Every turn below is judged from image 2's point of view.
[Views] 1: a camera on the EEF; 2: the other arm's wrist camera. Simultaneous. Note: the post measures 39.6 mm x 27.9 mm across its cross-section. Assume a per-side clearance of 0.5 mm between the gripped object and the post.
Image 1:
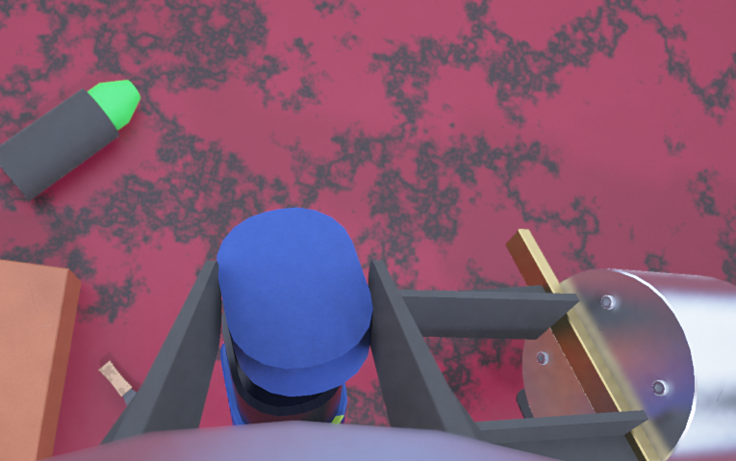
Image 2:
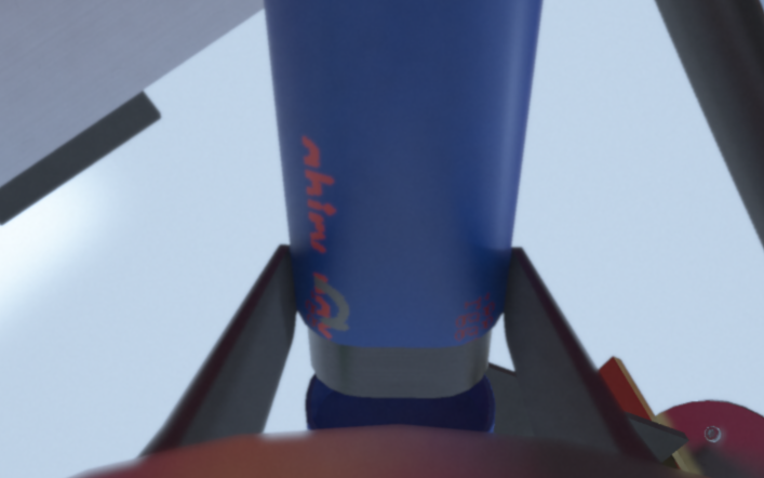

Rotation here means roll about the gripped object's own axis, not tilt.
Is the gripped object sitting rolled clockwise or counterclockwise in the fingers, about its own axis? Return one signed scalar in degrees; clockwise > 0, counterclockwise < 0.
12
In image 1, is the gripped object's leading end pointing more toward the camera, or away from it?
away
